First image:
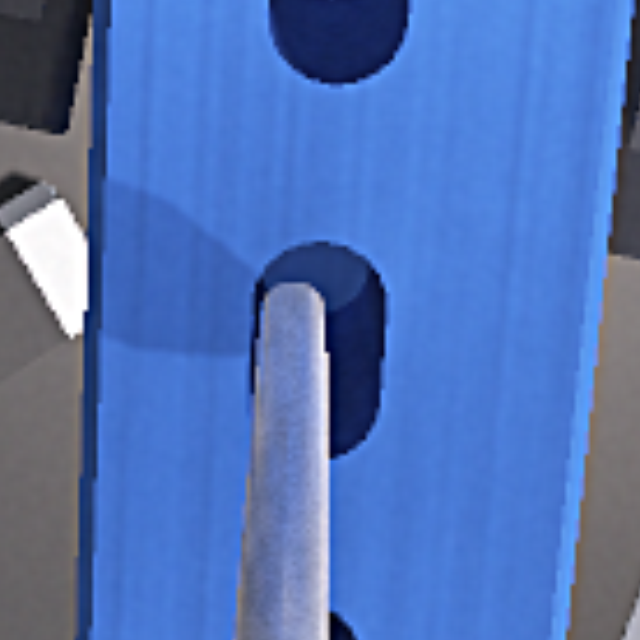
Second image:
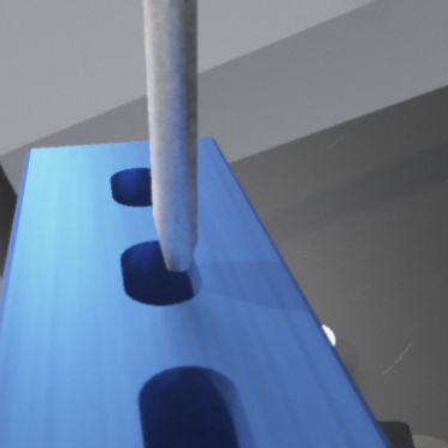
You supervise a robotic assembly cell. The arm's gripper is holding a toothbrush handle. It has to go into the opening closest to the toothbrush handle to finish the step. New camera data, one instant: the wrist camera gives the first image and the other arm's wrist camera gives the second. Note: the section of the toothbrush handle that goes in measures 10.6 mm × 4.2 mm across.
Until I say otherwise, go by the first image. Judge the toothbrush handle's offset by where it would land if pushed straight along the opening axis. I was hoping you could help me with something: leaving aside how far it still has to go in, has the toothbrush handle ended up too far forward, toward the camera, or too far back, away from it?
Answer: forward
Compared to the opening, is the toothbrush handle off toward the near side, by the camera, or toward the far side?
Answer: Toward the near side, 1 mm.
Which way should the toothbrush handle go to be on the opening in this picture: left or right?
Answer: right
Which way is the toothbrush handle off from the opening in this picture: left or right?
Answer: left
